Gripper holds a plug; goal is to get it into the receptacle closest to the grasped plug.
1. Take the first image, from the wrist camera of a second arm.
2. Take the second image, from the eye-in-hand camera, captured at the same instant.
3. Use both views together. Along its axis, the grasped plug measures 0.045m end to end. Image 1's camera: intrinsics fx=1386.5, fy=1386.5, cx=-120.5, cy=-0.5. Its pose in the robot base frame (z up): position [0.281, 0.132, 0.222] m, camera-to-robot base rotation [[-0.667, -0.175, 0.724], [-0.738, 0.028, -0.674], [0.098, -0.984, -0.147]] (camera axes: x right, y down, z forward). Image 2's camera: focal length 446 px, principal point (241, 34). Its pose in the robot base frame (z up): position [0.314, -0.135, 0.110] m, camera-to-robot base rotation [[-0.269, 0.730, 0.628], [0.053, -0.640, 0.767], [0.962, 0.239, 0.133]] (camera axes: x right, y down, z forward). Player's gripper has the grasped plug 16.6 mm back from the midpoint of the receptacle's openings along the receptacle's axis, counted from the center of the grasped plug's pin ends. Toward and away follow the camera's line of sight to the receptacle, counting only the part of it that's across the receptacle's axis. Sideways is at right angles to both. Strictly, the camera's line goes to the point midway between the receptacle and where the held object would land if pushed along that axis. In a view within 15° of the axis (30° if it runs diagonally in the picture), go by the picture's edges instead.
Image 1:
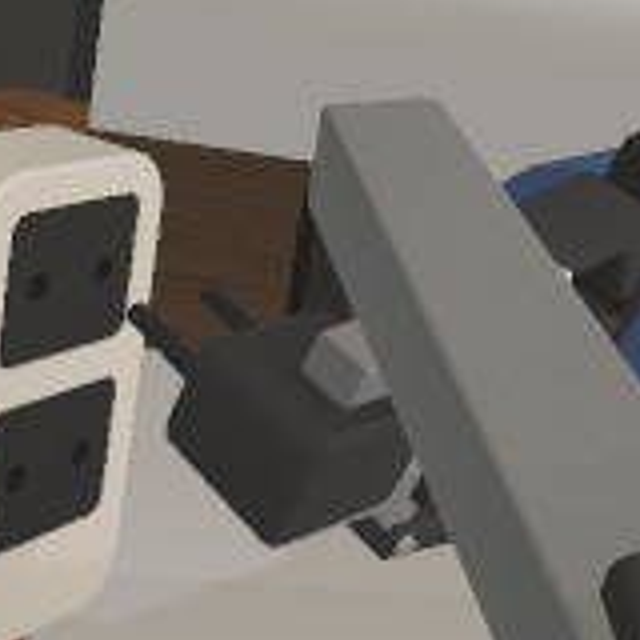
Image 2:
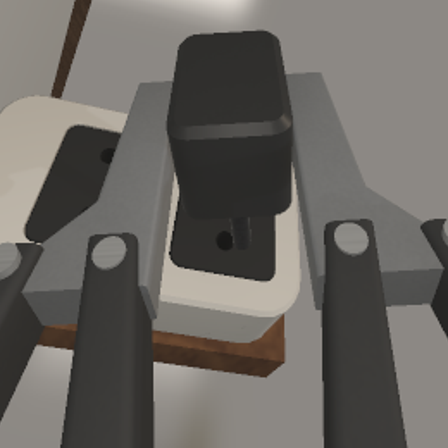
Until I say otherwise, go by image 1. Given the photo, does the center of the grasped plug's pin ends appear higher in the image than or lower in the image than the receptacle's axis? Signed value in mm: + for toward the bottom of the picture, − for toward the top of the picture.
-3.2
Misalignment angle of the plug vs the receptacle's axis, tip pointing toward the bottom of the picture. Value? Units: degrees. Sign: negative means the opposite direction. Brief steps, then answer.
Tip at (171, 300)
30 mm back along its center line: (290, 415)
If it were straight, that would be at (318, 360)
The difference has a component of 62.5 px toward the bottom of the picture
At about 6.05 px/mm, that's 62.5 / 6.05 = 10.3 mm
Its back end leans asin(10.3 / 30) = 20° that way, so its tip points toward the top of the picture
Answer: -20
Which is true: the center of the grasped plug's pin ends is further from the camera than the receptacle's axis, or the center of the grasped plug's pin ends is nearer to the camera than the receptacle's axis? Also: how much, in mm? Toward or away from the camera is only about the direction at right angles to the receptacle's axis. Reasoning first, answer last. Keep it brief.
Image 1: tip at (171, 300), receptacle at (71, 278)
Image 2: tip at (241, 208), receptacle at (227, 208)
Let g be the gap along the axis, d the offset away from image 1's camera, and s the offset downward in image 1
s ≈ -3.2 mm
In image 1 it looks 18.0 mm out along the axis: 0.82 g + 0.58 d = 18.0
In image 2 it looks 1.8 mm out along the axis: 0.51 g - 0.86 d + 0.03 s = 1.8
Solving: g = 16.6 mm, d = 7.6 mm
Answer: Further, 7.6 mm
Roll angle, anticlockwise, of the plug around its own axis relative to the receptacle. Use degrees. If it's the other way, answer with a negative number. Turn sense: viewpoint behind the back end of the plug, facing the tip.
4
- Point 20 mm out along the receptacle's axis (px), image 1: (158, 315)
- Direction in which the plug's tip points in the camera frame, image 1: [-0.51, -0.49, 0.70]
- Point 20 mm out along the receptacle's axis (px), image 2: (246, 172)
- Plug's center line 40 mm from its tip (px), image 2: (230, 89)
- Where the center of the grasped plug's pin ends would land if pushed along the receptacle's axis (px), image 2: (225, 236)
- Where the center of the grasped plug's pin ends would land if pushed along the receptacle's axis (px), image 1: (100, 271)
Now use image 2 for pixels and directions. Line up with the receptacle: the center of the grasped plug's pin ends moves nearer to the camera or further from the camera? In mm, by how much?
Further, 7.8 mm
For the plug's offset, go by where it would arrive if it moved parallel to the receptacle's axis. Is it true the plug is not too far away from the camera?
Yes
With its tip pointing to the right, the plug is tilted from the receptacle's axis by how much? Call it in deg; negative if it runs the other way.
20
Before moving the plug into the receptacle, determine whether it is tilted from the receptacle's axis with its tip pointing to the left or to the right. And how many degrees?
Right, 20 degrees
